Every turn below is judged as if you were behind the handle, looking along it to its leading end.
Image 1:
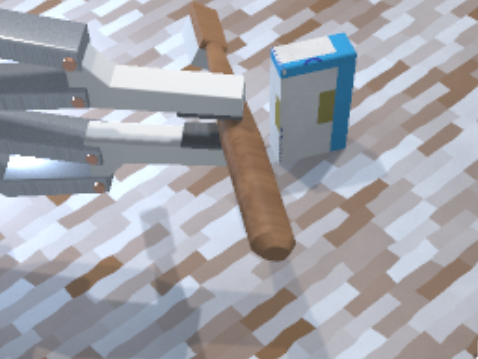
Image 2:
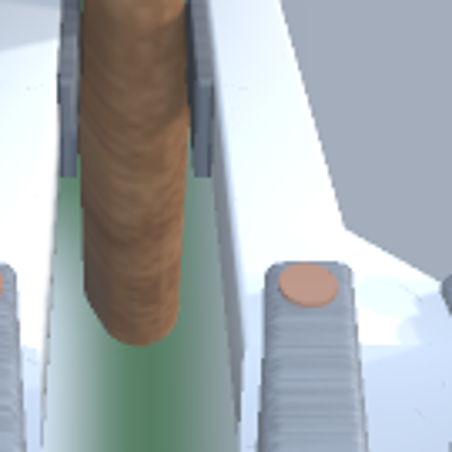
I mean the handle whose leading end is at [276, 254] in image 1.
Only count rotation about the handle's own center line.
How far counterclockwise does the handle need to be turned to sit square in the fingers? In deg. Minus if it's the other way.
-30

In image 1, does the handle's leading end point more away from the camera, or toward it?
Toward

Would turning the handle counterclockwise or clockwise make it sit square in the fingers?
Clockwise
